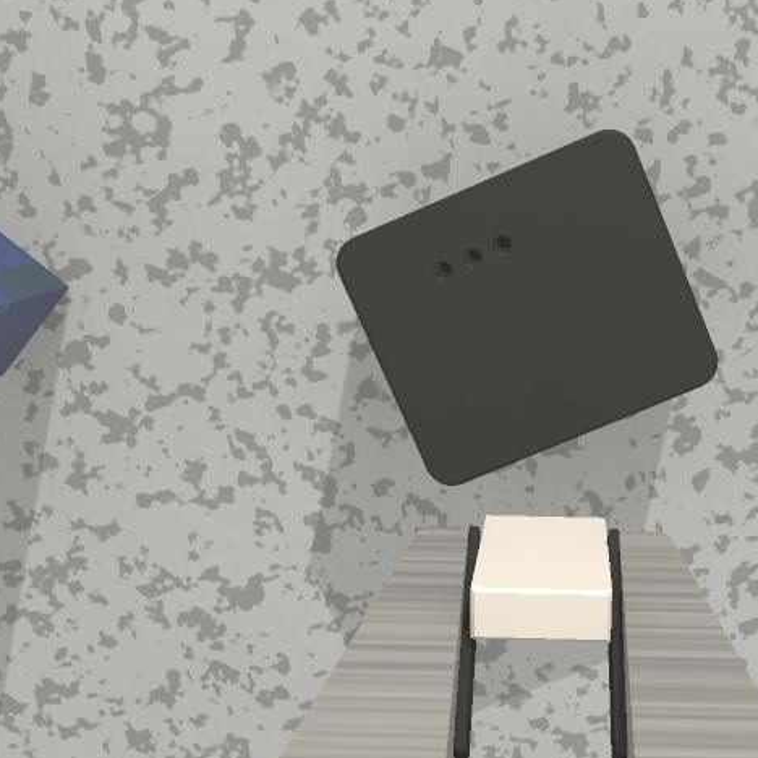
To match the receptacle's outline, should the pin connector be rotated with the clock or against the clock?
against

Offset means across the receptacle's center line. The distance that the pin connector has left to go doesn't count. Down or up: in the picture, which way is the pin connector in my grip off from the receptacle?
down

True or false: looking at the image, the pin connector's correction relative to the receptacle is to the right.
False

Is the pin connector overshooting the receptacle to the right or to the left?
right
